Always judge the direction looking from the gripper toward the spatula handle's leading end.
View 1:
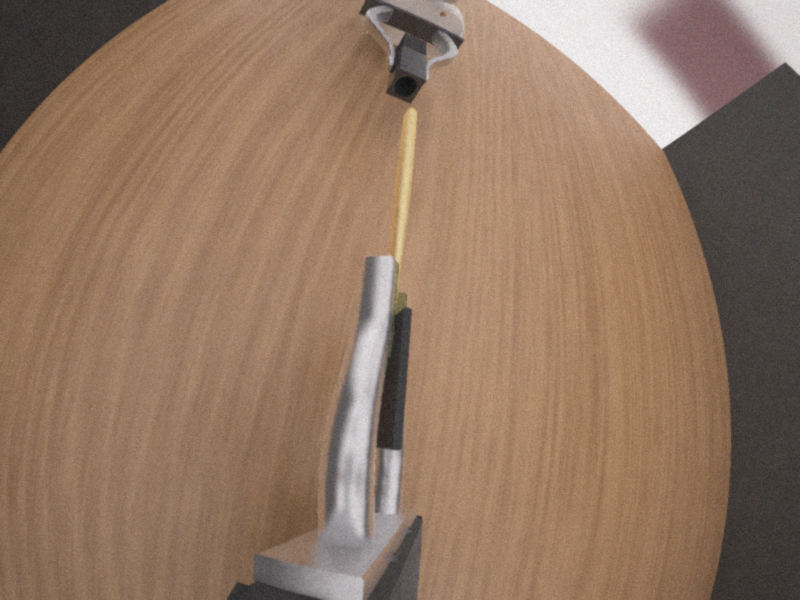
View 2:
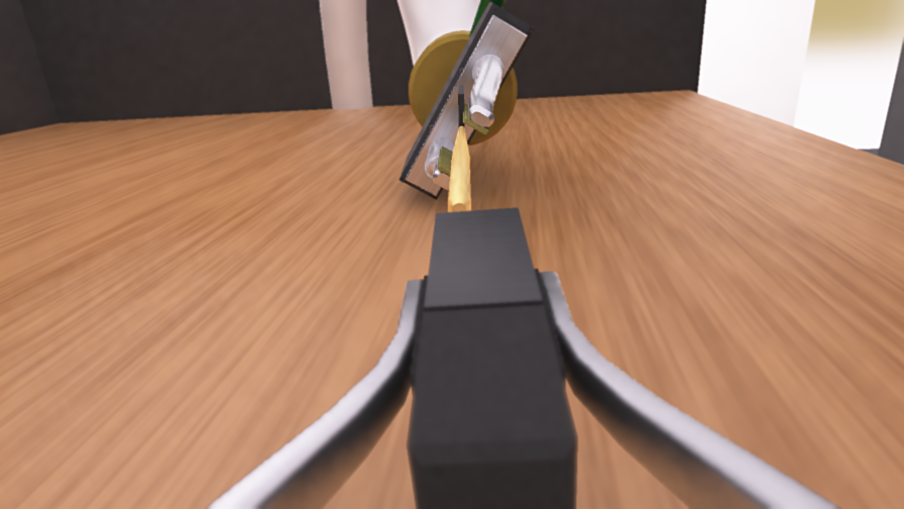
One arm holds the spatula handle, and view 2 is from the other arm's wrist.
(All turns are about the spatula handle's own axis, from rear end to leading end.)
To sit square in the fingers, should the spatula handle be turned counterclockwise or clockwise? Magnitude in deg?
Counterclockwise, 30°
